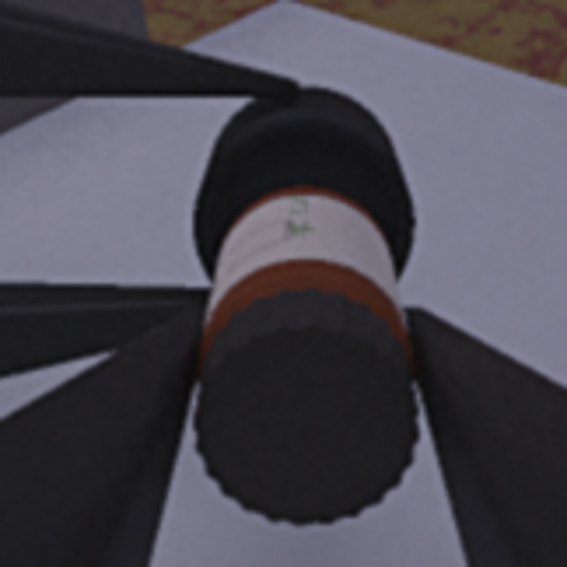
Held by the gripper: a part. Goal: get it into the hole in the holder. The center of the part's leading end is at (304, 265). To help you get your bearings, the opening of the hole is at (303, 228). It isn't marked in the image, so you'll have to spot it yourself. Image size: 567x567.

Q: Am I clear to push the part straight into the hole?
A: Not yet. Move the part 3 mm towards the camera. Then push it straight in.
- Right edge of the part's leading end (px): (377, 264)
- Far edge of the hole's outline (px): (304, 315)
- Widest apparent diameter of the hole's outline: 189 px
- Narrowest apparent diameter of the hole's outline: 178 px
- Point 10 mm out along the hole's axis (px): (303, 246)
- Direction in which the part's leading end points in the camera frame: [0.02, -0.35, 0.94]
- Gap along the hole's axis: 13 mm
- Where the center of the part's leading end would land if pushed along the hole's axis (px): (304, 241)
